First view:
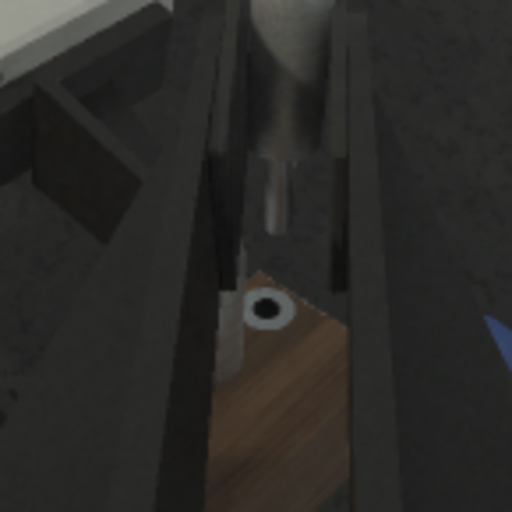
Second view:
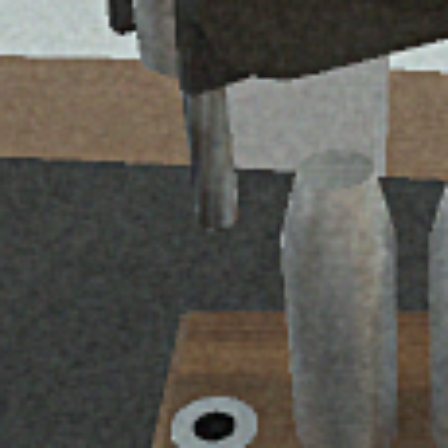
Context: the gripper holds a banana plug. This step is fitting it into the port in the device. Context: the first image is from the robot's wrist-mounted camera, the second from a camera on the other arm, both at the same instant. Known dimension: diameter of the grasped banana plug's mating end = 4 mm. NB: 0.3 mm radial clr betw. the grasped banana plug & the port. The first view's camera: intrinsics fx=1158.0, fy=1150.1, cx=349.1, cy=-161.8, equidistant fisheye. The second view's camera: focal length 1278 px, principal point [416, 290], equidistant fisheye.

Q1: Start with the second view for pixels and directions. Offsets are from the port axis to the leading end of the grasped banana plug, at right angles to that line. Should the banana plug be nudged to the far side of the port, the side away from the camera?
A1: No

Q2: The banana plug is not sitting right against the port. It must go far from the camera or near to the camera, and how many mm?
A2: Near to the camera, by 2 mm.

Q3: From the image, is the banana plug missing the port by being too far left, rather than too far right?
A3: No

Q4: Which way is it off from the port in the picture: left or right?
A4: Right

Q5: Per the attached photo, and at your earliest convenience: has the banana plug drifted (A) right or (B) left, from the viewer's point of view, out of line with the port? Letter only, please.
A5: A
